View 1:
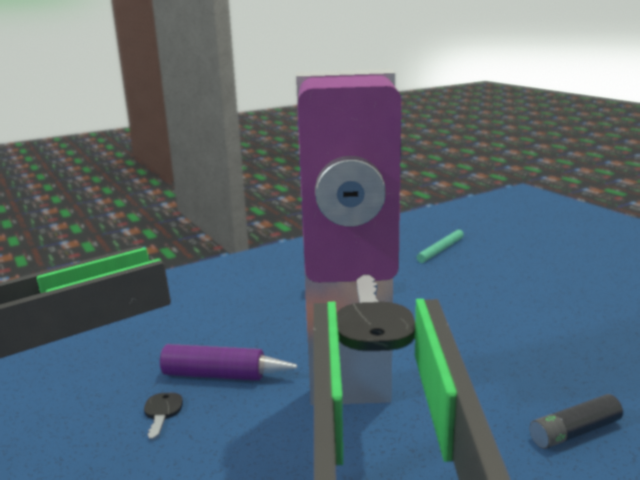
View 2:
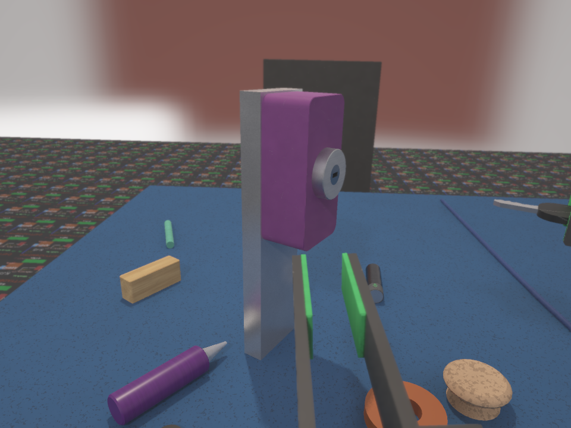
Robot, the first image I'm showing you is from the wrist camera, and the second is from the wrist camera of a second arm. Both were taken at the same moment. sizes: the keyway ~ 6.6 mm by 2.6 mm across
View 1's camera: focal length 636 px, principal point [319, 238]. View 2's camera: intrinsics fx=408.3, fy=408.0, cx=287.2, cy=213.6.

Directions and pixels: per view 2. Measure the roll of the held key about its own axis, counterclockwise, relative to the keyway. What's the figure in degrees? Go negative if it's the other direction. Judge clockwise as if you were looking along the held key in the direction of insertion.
0.0

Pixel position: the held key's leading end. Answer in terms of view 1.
[366, 278]

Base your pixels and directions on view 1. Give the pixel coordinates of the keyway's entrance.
[350, 194]

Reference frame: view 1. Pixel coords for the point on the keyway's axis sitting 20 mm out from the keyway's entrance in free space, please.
[353, 209]

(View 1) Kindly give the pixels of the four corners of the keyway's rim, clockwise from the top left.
[343, 191], [358, 191], [358, 196], [343, 197]

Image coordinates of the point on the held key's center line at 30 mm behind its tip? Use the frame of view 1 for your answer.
[375, 327]

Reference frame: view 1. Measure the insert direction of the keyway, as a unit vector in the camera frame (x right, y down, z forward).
[-0.01, -0.37, 0.93]

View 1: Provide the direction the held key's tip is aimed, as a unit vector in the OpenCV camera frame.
[-0.01, -0.37, 0.93]

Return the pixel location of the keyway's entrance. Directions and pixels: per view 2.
[335, 174]

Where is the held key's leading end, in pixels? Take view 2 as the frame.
[493, 202]

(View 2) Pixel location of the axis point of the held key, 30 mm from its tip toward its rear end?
[567, 214]

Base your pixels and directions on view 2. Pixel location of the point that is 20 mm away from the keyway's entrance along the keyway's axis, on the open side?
[367, 180]

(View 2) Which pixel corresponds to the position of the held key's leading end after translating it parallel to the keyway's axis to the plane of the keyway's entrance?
[335, 174]

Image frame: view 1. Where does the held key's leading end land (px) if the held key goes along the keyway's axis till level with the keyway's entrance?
[350, 194]
